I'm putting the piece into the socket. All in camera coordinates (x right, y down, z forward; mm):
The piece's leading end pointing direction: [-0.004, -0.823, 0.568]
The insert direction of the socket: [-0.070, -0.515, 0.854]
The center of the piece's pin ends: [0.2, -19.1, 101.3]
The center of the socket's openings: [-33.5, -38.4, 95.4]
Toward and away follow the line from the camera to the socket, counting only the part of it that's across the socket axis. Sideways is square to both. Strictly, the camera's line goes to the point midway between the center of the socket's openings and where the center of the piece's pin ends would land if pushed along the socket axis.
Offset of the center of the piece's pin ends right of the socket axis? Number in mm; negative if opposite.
38
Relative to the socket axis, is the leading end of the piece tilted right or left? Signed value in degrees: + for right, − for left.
-5
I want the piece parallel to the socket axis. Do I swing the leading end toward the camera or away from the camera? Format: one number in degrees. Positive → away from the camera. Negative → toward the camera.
24
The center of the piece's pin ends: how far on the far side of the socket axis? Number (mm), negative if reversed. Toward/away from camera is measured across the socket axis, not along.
7
